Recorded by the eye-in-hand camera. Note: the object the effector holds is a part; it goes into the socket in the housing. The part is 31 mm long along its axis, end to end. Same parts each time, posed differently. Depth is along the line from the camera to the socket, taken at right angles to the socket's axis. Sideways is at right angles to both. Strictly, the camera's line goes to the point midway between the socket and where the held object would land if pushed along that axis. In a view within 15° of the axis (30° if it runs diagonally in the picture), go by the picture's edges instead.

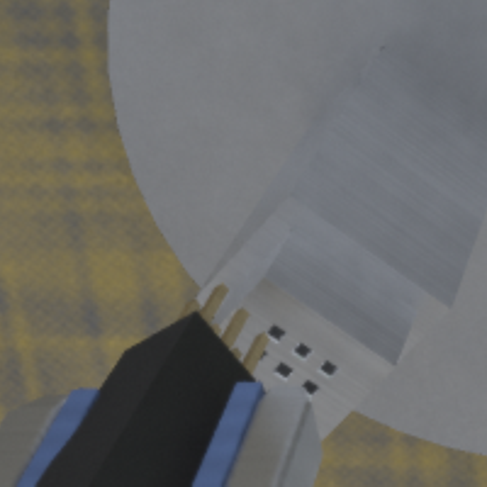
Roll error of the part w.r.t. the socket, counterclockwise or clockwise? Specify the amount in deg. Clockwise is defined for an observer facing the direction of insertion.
Clockwise, 17.8°
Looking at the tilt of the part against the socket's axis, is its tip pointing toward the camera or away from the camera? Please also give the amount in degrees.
Away, 4.3°
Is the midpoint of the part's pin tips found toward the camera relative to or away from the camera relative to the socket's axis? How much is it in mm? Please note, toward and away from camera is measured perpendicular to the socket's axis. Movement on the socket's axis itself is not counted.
Toward, 3 mm

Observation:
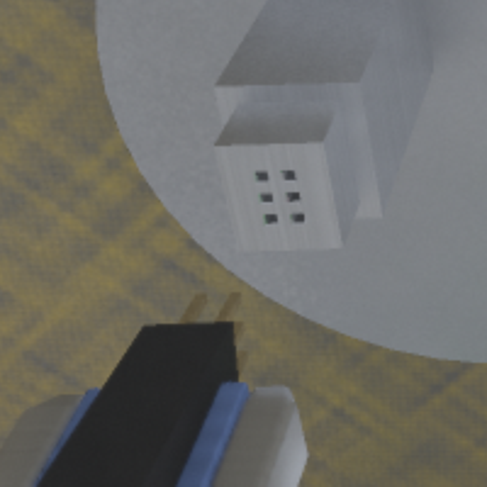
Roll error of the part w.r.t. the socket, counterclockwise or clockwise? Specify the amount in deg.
Clockwise, 1.9°
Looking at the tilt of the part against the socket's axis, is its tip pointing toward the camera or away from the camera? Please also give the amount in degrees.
Away, 11.2°
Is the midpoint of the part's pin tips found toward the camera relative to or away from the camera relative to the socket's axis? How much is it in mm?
Toward, 8 mm

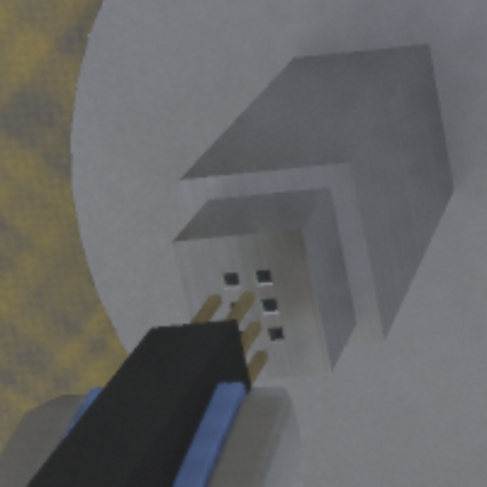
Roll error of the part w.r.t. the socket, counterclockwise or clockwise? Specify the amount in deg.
0.0°
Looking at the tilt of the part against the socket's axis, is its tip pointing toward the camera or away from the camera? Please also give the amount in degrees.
0.0°
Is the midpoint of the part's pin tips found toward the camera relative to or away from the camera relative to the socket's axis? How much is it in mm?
0 mm

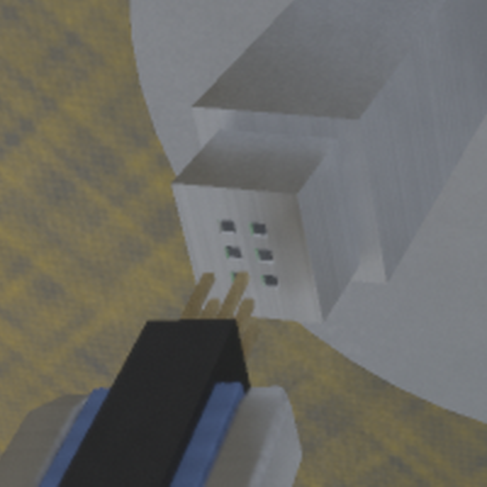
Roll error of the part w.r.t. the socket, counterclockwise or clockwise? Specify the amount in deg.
Clockwise, 1.2°
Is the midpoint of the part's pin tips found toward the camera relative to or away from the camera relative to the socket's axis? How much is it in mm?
Away, 2 mm
